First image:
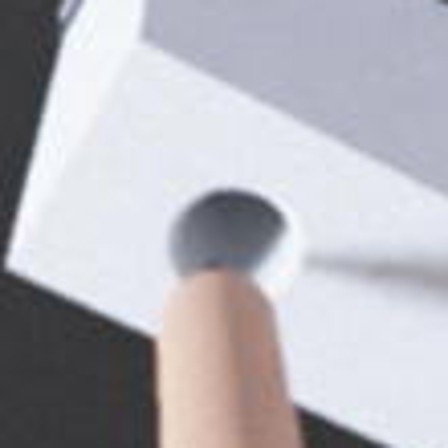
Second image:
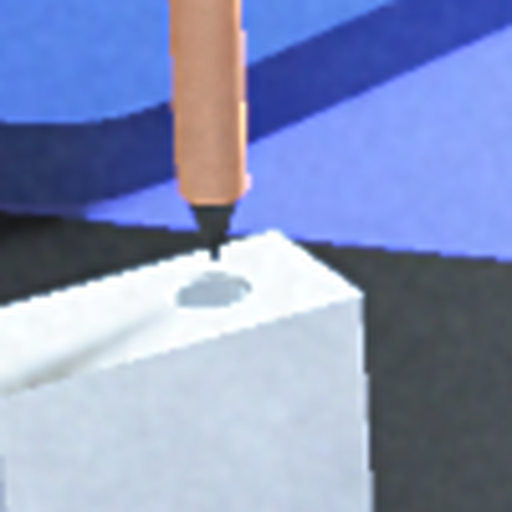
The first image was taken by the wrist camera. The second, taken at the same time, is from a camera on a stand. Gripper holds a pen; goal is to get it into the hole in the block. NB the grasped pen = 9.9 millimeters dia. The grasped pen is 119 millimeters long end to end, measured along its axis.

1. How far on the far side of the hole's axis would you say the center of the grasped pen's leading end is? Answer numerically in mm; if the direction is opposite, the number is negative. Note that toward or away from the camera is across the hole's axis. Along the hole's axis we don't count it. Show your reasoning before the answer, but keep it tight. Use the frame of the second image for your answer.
The second image: leading end at (215, 262), hole at (209, 290)
The first image: leading end at (212, 264), hole at (234, 245)
Let g be the gap along the axis, d the offset away from the second image's camera, and s the offset to the right in the second image
s ≈ 1.1 mm
In the second image it looks 3.9 mm out along the axis: 0.9 g + 0.43 d = 3.9
In the first image it looks -2.0 mm across the axis (right is positive): -0.8 d - 0.6 s = -2.0
Solving: g = 3.5 mm, d = 1.7 mm
So: +1.7

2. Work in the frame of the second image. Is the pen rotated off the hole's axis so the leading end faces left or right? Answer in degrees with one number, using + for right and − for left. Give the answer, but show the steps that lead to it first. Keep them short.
Leading end at (215, 262)
30 mm back along its center line: (207, 73)
If it were straight, that would be at (201, 63)
The difference has a component of 5.4 px right
At about 7.32 px/mm, that's 5.4 / 7.32 = 0.7 mm
Its back end leans asin(0.7 / 30) = 1° that way, so its leading end points left
So: -1

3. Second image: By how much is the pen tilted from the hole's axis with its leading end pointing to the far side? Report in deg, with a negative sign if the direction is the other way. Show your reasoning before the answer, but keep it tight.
If it were straight, the pen would be seen about 65° from end-on
It's seen about 59° from end-on
Its back end leans 65 - 59 = 6° to the near side, so its leading end points to the far side
So: +6
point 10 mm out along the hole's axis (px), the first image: (233, 301)
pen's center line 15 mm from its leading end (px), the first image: (220, 340)
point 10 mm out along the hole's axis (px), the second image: (204, 225)
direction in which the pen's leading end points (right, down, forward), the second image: [0.07, 0.81, 0.58]
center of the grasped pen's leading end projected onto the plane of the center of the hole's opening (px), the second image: (216, 285)
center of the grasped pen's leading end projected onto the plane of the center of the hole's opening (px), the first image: (213, 245)
